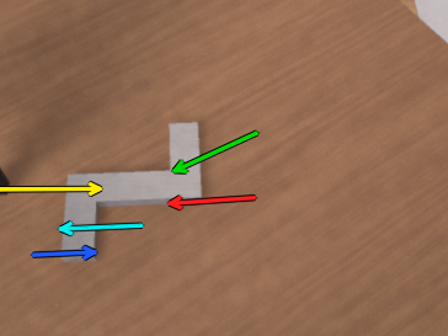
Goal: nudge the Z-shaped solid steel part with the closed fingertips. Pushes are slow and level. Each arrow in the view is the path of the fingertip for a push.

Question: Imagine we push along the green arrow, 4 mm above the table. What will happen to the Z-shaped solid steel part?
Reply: It slides along with almost no turn.

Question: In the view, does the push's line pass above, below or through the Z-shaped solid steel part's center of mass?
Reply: Through it

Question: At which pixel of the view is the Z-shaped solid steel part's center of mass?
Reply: (134, 188)

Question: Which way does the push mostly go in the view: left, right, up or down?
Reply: left

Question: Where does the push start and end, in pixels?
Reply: From (256, 133) to (174, 170)
